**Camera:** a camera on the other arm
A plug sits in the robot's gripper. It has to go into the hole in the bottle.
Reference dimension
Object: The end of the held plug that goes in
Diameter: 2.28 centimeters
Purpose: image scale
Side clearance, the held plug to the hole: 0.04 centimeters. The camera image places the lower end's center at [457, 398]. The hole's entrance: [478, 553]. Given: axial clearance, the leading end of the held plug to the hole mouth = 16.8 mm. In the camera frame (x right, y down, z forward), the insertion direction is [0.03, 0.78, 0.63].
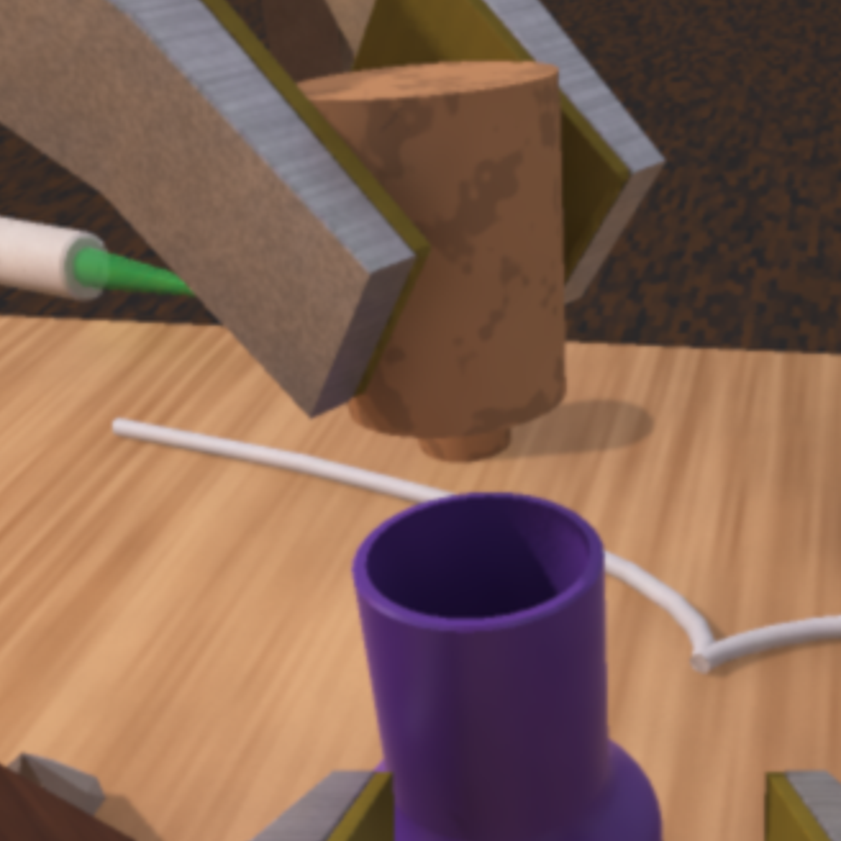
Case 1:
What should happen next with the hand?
Tilt the plug's tail end 7° toward the camera, pivoting on its lower end. Shift the plug 0.6 mm right and 2.2 mm toward the camera. Then push it straight in.
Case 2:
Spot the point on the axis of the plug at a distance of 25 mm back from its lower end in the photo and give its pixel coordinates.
[425, 124]
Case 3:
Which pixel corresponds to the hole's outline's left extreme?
[365, 563]
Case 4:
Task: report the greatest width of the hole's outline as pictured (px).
225 px
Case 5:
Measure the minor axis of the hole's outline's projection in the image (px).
121 px
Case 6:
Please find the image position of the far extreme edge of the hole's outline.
[472, 497]
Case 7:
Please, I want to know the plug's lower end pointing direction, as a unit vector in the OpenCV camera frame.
[0.06, 0.85, 0.52]
